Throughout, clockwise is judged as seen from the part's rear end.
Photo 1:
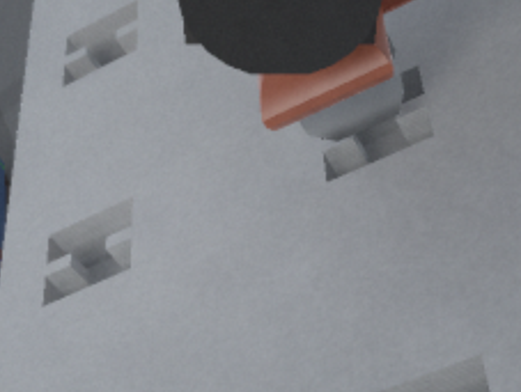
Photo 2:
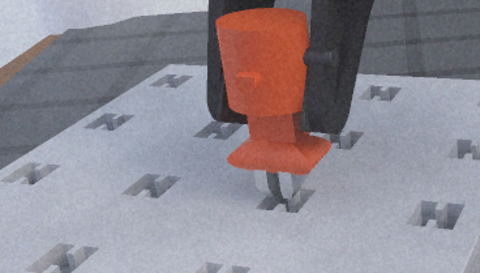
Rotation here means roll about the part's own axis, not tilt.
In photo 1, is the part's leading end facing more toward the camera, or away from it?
Away
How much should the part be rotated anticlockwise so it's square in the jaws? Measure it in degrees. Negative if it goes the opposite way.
-4
